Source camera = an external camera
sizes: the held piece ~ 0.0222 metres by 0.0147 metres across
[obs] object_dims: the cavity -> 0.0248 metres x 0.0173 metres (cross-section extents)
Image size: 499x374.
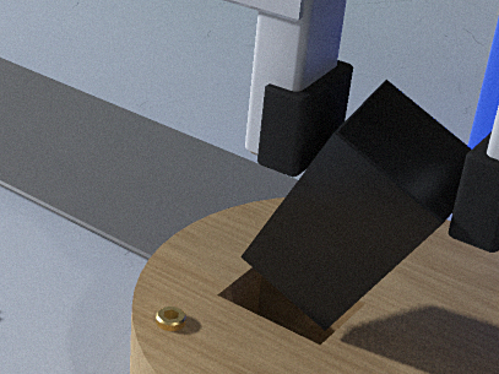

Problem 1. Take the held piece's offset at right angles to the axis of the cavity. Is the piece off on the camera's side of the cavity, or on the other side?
the camera's side

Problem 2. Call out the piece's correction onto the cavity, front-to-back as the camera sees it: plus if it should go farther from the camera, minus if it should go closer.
+1.0 mm

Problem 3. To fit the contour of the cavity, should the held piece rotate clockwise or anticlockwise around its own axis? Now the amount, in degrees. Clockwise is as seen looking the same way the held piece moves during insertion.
1.3° clockwise

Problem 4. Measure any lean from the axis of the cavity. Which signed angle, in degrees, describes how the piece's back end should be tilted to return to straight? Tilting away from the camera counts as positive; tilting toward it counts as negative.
+27.9°

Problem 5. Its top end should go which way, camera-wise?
Away from the camera.

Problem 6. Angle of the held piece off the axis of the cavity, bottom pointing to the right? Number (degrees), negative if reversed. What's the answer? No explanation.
-16.2

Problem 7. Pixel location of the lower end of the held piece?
[303, 270]

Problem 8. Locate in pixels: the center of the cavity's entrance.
[290, 299]

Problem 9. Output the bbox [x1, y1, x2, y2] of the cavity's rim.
[217, 258, 365, 345]

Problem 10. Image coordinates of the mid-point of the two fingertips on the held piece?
[391, 186]

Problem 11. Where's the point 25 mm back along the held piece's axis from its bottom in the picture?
[351, 218]

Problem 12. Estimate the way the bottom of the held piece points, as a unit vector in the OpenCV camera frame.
[-0.12, 0.35, 0.93]

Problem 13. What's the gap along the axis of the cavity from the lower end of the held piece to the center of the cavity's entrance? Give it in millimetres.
8.4 mm

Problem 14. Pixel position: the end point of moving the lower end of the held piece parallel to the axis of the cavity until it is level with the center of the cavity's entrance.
[298, 303]
